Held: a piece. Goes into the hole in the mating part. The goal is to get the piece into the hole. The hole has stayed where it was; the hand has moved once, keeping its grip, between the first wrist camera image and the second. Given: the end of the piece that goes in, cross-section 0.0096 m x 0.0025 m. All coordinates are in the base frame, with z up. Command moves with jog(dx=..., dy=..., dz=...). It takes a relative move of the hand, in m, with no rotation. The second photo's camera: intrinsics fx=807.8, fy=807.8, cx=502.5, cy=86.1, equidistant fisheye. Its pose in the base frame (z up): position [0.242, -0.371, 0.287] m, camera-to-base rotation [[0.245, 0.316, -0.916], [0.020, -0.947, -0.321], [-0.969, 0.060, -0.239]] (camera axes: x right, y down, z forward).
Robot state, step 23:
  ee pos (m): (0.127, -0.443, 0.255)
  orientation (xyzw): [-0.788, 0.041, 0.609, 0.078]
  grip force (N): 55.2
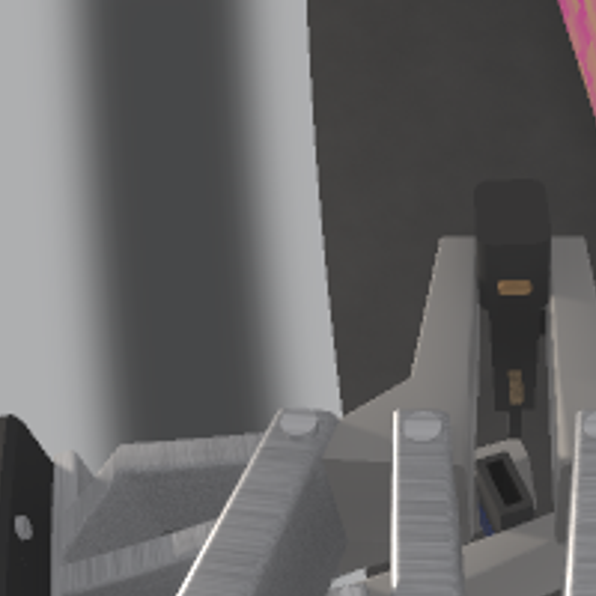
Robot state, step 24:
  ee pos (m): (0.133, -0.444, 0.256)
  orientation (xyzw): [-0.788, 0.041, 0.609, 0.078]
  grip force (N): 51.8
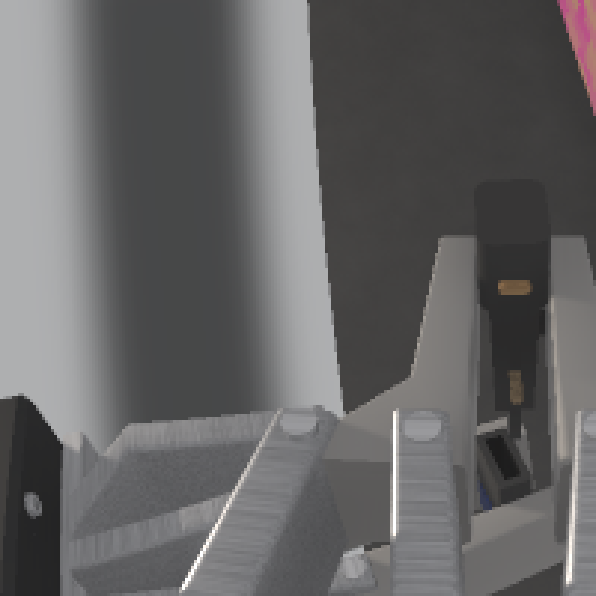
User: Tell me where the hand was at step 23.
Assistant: (0.127, -0.443, 0.255)
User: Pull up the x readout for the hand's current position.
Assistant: 0.133 m
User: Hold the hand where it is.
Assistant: jog(dx=0.000, dy=0.000, dz=0.000)
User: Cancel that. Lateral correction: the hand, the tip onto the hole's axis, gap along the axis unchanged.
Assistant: jog(dx=0.006, dy=-0.001, dz=0.004)
